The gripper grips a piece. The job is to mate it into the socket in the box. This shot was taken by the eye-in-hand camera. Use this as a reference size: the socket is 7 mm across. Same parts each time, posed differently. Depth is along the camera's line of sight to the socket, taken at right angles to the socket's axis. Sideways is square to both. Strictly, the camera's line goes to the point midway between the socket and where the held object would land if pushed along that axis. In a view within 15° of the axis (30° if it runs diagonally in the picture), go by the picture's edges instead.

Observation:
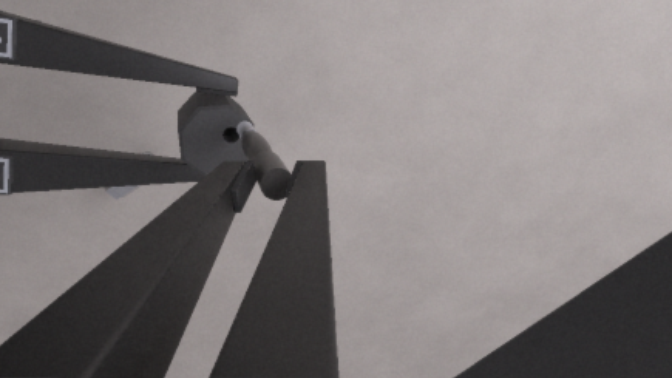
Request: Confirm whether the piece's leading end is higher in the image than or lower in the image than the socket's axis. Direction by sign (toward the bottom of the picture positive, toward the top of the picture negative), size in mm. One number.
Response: -3.8
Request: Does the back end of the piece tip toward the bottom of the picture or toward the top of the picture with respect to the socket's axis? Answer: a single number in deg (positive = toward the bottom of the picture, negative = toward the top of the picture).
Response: 0
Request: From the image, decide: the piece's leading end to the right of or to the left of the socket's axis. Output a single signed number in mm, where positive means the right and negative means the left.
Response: +5.0
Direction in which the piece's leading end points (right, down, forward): [-0.36, -0.25, 0.90]

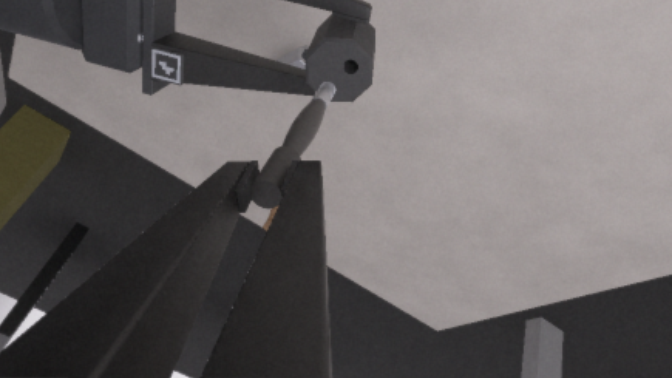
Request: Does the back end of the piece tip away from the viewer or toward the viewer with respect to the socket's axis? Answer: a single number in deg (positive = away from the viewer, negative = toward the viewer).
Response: +2
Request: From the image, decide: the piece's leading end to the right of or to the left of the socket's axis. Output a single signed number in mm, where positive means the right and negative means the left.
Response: -7.1
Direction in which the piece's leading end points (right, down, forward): [0.12, -0.49, 0.86]

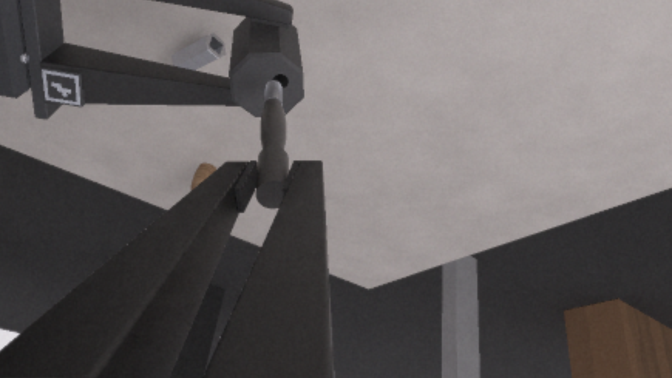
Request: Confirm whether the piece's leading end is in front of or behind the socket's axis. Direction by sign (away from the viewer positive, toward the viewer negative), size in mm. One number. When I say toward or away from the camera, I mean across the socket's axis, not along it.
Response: -2.4
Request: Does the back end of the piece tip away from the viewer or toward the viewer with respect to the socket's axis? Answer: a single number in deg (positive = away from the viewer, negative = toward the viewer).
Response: -6
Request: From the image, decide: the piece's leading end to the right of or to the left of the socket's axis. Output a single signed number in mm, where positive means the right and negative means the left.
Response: -2.9
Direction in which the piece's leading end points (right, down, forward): [-0.18, -0.49, 0.85]

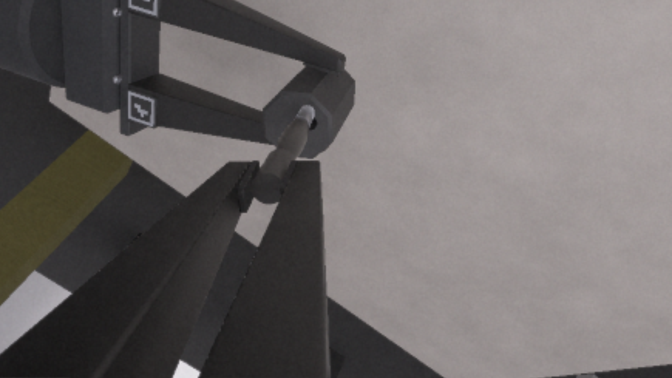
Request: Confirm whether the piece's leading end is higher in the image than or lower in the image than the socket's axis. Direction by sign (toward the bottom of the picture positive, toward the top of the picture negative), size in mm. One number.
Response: -5.2
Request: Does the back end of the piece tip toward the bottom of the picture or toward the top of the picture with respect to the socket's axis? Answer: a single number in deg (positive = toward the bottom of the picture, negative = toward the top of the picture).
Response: -6
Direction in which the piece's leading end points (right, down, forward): [0.00, -0.35, 0.94]

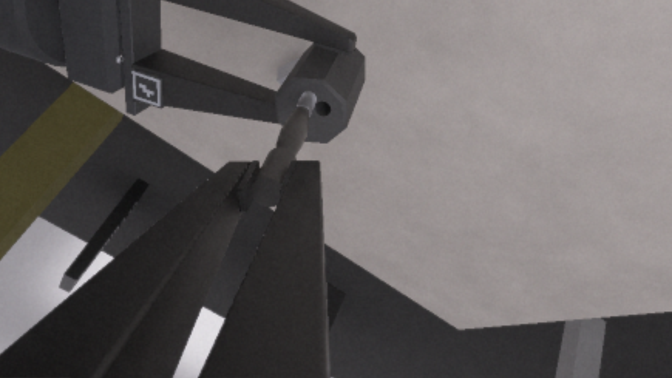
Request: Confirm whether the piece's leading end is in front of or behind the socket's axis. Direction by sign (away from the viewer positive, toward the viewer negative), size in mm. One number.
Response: -1.6
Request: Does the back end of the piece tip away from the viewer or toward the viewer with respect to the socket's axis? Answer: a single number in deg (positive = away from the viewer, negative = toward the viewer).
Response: -10
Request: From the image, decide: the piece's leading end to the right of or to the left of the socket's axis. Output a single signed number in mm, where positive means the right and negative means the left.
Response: -7.0
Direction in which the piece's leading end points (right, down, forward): [0.01, -0.43, 0.90]

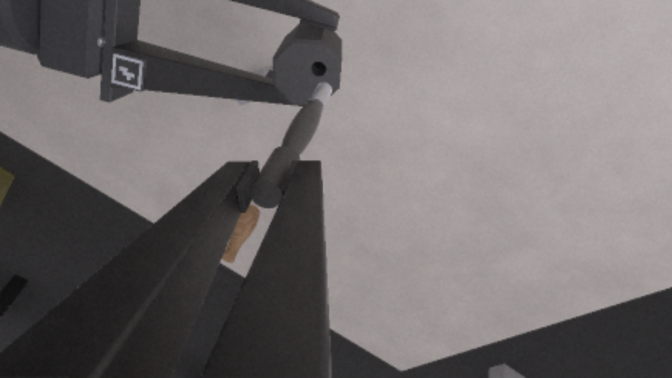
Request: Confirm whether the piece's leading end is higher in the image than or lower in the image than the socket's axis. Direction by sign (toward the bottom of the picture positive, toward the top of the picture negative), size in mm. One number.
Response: +1.5
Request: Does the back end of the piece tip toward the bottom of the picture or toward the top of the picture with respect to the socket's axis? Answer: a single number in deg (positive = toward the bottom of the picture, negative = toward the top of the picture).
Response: +5
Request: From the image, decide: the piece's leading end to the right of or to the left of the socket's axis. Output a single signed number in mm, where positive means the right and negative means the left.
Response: +3.8
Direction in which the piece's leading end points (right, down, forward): [0.10, -0.48, 0.87]

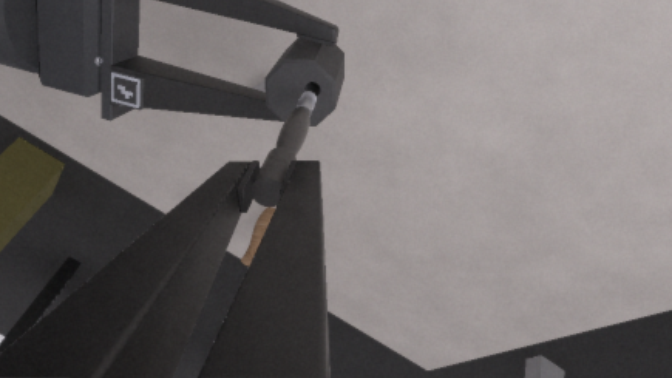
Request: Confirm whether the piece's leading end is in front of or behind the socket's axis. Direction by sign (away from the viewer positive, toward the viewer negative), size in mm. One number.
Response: 0.0
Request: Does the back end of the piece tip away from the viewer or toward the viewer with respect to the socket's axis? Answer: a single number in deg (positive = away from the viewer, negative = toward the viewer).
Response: 0
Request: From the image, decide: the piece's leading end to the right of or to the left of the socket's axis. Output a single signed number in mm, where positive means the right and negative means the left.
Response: 0.0
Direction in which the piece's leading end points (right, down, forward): [0.01, -0.43, 0.90]

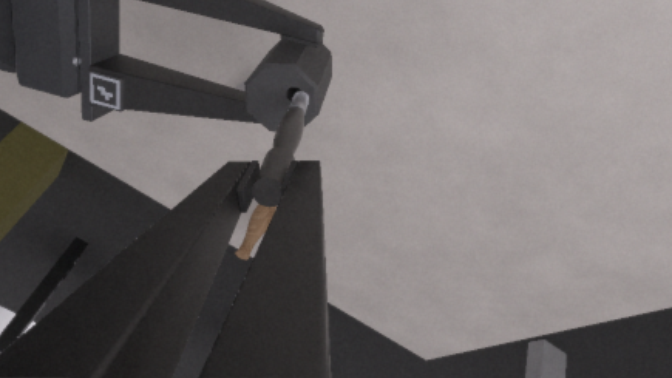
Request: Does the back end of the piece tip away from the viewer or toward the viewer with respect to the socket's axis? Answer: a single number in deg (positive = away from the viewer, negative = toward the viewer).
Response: -3
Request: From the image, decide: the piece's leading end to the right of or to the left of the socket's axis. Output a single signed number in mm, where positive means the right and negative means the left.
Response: +3.2
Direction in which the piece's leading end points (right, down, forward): [-0.03, -0.43, 0.90]
